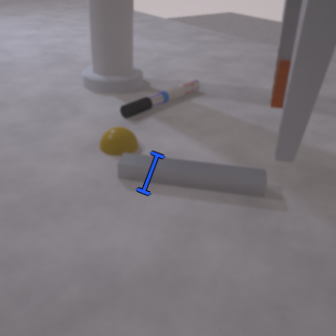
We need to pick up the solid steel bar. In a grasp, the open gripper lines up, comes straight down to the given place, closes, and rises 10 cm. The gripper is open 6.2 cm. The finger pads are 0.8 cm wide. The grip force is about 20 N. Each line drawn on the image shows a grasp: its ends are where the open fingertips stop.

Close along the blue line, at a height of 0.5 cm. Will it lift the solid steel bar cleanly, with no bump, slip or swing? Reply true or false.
true
